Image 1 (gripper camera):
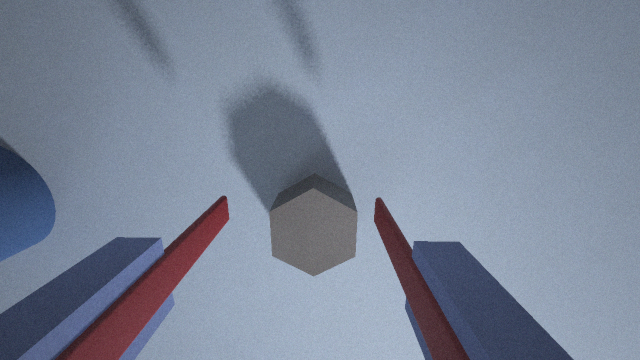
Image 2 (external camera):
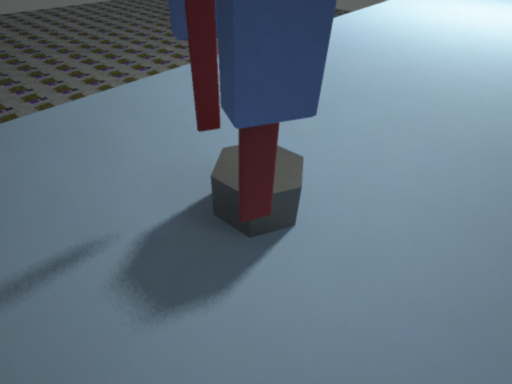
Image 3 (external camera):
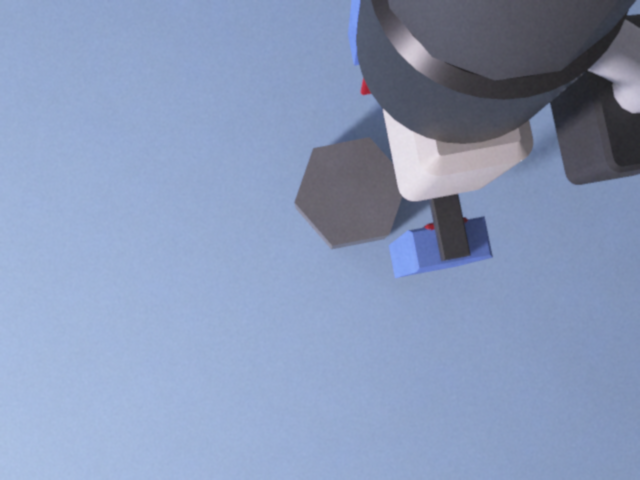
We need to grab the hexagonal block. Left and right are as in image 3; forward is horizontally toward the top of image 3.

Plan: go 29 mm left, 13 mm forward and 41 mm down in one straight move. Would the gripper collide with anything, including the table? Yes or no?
Yes
